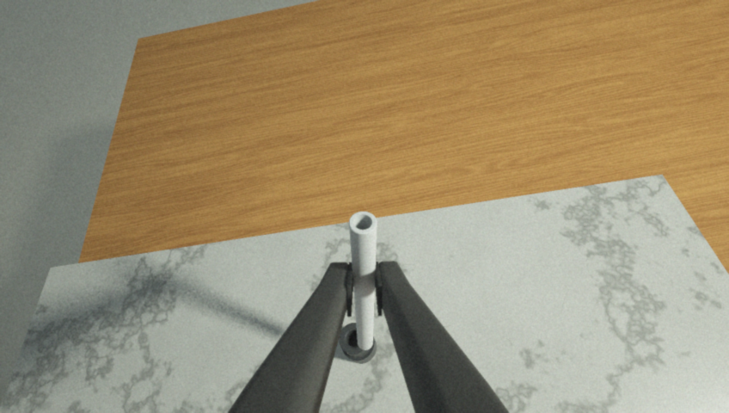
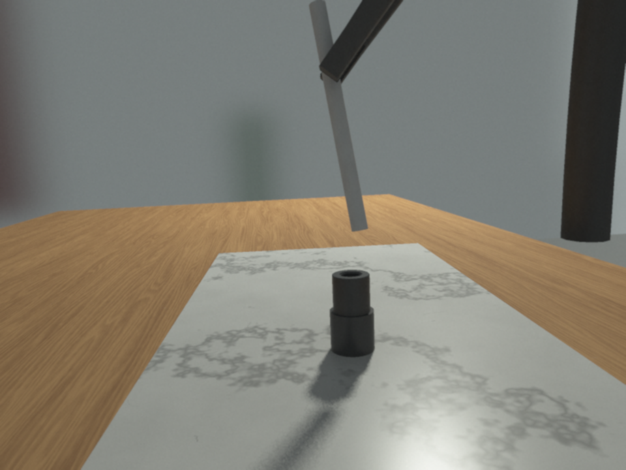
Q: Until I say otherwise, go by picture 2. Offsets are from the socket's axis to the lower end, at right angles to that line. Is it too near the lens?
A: No

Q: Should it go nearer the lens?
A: Yes

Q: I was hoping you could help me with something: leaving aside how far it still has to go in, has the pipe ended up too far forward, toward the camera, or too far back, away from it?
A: back

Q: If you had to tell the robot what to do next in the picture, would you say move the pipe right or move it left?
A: I'd say move it left.

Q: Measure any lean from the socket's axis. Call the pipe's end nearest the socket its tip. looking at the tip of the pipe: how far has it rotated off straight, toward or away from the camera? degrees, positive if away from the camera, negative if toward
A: -6°

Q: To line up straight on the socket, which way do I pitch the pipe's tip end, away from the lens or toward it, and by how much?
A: Away from the lens, 6°

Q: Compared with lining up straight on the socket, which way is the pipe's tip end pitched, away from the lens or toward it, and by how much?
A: Toward the lens, 6°

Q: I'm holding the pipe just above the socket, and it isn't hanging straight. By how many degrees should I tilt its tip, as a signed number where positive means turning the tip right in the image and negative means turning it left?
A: -9°

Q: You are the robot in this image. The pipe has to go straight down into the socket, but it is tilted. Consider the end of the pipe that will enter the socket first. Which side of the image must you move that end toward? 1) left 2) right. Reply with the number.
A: 1
